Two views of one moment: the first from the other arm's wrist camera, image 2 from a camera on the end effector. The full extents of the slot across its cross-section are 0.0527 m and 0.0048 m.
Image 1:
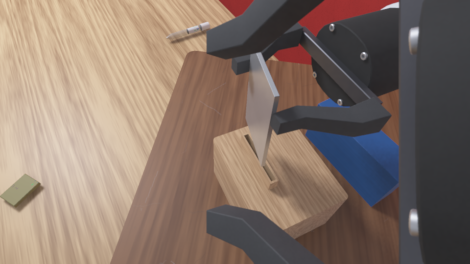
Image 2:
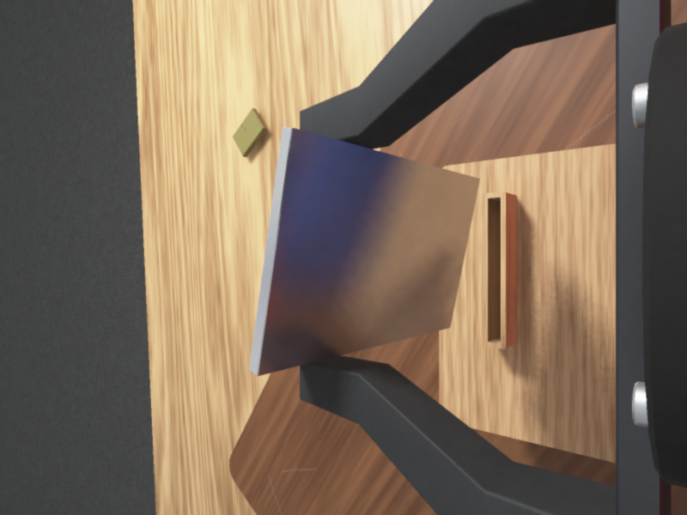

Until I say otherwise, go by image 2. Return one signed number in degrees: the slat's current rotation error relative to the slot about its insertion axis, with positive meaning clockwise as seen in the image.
12.3
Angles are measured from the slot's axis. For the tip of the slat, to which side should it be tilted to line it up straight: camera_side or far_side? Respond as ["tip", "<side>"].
["tip", "far_side"]
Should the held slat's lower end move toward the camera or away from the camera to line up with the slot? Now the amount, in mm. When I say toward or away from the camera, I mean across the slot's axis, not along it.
4 mm toward
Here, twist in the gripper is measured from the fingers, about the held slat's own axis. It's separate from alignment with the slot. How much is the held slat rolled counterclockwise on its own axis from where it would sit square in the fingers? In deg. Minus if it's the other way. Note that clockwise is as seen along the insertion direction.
-12.4
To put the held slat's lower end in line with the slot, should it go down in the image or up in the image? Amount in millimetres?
6 mm down
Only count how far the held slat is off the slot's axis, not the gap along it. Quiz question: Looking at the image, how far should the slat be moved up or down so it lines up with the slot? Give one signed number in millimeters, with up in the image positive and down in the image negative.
-6 mm
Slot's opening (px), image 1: (259, 156)
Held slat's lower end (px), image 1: (254, 140)
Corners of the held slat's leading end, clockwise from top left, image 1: (245, 118), (248, 117), (264, 166), (261, 166)
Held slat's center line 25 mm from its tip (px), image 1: (256, 123)
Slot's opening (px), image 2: (493, 270)
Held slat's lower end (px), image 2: (461, 254)
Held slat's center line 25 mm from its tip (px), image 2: (421, 254)
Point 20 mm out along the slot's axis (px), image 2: (470, 271)
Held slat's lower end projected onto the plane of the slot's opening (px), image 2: (483, 254)
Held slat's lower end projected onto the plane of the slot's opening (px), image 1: (252, 152)
